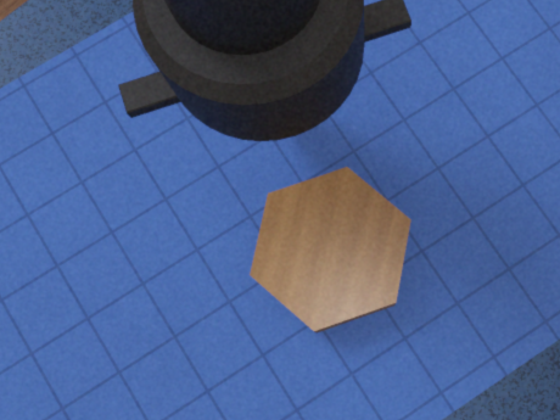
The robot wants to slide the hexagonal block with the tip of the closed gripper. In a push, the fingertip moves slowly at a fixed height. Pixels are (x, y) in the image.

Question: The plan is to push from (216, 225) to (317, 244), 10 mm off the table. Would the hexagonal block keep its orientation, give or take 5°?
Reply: Yes.
